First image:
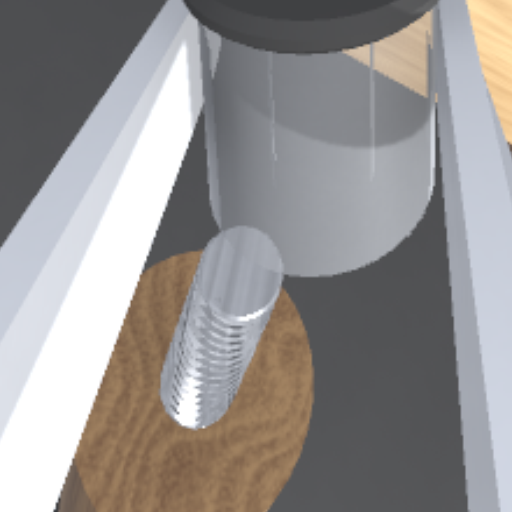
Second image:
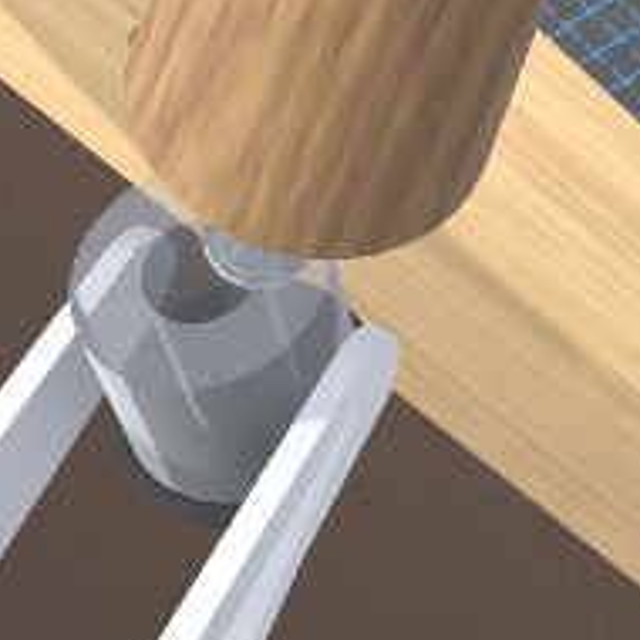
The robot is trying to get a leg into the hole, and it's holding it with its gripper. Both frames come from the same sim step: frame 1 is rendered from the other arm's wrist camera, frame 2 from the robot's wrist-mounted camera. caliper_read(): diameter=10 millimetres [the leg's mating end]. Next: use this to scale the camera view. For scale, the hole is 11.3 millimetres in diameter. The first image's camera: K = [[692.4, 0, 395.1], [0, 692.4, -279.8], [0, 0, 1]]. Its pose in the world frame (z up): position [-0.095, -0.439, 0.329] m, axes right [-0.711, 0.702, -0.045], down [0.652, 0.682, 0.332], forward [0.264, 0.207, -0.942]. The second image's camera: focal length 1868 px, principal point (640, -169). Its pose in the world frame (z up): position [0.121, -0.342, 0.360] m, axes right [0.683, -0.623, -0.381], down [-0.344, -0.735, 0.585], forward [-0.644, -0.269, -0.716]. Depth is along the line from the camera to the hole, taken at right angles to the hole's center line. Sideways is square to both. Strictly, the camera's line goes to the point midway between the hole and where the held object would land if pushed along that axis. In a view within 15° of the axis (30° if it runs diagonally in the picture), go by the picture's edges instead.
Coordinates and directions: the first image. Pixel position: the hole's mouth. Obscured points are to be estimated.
(323, 167)
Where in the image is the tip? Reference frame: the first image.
(242, 269)
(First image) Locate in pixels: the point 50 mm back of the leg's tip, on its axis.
(159, 483)
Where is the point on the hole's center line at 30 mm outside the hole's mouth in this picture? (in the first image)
(329, 377)
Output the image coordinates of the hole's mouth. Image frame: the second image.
(201, 269)
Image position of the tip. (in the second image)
(257, 242)
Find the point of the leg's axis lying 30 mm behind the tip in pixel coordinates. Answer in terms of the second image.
(334, 44)
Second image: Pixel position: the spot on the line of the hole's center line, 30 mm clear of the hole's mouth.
(132, 84)
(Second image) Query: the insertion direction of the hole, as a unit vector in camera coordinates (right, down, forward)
[0.02, 0.68, 0.73]
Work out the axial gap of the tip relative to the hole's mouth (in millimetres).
13 mm
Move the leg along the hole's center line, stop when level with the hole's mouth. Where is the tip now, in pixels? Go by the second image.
(280, 314)
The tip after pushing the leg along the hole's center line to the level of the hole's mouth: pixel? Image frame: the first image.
(236, 174)
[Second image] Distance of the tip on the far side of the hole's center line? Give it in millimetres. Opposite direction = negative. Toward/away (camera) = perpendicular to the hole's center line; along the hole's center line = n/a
-8
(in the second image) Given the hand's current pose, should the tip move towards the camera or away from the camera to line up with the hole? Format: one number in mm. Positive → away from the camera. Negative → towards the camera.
8
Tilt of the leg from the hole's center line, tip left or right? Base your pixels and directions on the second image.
left
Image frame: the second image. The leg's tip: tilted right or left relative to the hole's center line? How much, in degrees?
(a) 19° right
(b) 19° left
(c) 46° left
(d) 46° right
b
